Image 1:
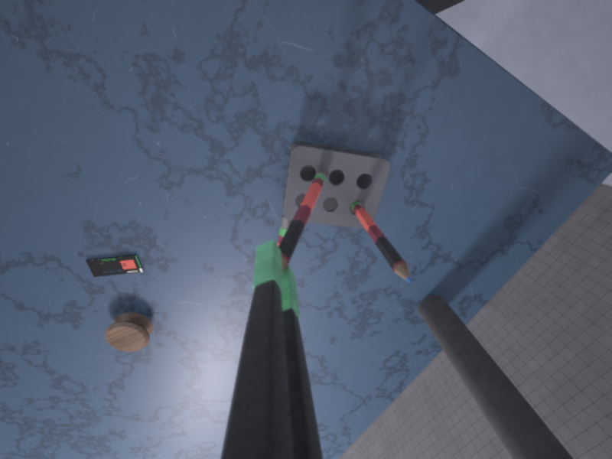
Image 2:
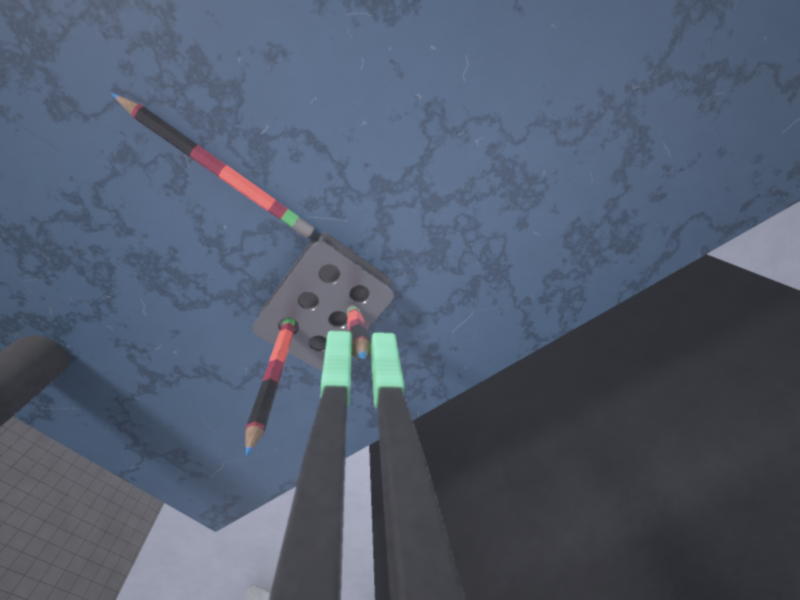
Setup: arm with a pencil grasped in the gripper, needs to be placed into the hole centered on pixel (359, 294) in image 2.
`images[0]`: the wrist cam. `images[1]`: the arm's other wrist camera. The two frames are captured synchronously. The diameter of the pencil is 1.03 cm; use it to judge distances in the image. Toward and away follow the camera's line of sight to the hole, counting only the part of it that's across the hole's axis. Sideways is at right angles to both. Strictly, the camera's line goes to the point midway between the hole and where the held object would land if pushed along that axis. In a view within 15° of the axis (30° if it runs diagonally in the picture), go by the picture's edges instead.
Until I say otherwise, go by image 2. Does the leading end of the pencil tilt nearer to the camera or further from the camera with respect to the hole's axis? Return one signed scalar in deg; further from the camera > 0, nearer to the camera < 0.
+21
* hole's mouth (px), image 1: (308, 173)
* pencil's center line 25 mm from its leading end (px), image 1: (318, 183)
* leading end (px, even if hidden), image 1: (323, 172)
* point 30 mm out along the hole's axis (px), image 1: (312, 183)
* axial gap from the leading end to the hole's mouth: 0.28 cm
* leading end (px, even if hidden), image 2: (353, 311)

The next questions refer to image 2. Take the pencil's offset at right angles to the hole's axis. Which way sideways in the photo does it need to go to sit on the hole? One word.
right

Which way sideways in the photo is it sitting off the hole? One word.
left
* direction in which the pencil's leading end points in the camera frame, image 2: [-0.15, -0.09, 0.98]
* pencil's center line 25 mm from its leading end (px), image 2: (354, 315)

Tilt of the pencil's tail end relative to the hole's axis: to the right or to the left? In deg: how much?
2° right

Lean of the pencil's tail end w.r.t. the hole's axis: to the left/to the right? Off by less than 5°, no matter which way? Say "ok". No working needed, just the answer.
ok
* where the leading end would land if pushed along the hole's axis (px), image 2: (353, 309)
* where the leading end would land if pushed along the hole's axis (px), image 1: (323, 171)

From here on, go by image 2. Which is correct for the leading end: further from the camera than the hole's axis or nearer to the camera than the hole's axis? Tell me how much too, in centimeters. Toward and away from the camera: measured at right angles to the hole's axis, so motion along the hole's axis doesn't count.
1.30 cm further

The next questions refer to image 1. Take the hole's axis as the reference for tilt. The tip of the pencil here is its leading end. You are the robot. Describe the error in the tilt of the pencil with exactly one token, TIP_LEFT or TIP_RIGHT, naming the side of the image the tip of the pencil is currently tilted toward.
TIP_RIGHT

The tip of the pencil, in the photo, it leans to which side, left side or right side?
right
